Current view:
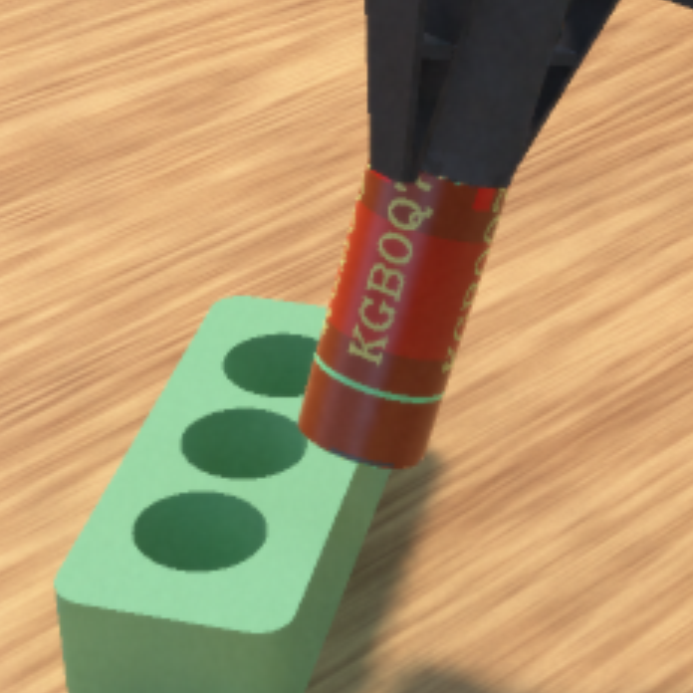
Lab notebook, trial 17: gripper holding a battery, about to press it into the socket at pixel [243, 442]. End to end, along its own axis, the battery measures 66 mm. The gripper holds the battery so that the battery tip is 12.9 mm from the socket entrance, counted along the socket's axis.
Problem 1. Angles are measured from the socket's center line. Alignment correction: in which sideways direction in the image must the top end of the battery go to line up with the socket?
Left

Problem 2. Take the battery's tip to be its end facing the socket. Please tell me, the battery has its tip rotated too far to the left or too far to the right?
Too far to the left.

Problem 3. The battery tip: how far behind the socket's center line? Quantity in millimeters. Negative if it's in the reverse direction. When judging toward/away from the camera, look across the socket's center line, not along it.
-19.3

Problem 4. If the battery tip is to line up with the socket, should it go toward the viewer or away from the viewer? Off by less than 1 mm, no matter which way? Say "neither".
away

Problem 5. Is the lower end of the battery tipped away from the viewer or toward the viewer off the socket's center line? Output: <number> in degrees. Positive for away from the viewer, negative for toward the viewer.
-12

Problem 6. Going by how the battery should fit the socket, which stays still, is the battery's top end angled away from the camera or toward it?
The top end is angled 12 degrees away from the camera.

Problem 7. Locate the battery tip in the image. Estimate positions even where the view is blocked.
[360, 441]

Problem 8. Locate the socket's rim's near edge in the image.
[242, 479]

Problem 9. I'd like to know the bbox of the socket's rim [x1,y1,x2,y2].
[180, 408, 307, 479]

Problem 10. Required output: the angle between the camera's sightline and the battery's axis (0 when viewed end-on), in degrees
70 degrees

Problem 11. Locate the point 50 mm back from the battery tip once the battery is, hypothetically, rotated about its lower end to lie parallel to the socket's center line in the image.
[373, 72]

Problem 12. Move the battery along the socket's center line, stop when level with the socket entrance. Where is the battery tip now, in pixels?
[357, 518]
